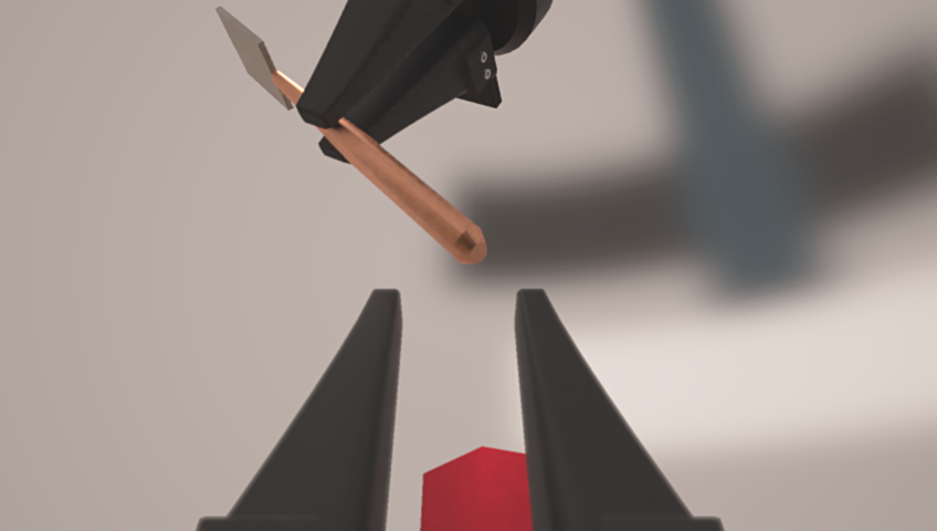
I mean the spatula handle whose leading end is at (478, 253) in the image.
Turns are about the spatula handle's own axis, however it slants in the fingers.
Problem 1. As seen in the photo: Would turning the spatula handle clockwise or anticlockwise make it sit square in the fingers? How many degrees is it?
anticlockwise, 6°
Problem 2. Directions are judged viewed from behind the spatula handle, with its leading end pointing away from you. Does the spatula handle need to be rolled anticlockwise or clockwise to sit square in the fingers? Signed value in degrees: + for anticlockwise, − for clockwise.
-6
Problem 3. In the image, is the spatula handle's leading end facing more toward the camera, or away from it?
toward
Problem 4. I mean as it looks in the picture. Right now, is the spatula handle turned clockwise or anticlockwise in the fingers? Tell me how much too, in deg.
clockwise, 6°
